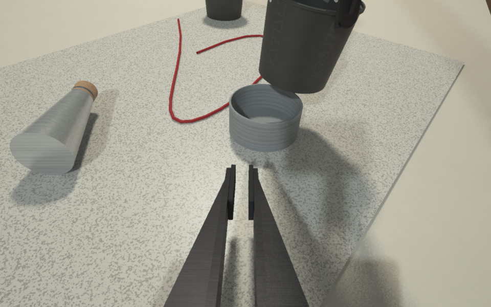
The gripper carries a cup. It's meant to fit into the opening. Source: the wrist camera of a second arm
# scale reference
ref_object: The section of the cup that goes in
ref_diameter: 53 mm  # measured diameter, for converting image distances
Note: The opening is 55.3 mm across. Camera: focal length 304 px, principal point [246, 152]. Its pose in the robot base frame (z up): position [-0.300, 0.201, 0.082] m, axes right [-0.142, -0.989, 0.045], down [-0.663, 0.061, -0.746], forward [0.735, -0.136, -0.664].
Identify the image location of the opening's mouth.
[266, 101]
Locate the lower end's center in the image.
[292, 74]
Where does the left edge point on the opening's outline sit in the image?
[231, 97]
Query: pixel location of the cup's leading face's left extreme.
[258, 67]
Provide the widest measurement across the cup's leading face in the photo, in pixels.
69 px
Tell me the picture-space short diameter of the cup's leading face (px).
31 px
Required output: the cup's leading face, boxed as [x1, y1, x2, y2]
[258, 58, 325, 93]
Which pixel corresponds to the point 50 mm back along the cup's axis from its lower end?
[312, 7]
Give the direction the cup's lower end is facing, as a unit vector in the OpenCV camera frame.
[-0.17, 0.73, 0.67]
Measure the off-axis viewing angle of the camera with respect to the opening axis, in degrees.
58.1°
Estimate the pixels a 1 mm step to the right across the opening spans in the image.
1.3
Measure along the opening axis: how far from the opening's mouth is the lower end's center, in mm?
18.5 mm
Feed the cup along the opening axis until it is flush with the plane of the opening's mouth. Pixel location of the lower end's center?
[288, 95]
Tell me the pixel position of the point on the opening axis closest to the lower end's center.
[268, 80]
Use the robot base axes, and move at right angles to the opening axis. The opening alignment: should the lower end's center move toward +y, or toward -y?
+y
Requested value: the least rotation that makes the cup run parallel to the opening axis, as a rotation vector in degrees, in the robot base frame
[-7, 2, 0]
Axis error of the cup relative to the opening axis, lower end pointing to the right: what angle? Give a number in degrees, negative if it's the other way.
-7.0
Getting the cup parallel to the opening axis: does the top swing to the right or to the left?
Left
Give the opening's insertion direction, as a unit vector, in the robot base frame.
[0.00, 0.00, -1.00]
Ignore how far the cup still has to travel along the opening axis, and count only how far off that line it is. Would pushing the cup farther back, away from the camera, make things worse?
Yes
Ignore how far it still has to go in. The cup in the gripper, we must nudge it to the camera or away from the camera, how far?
To the camera, 12.7 mm.
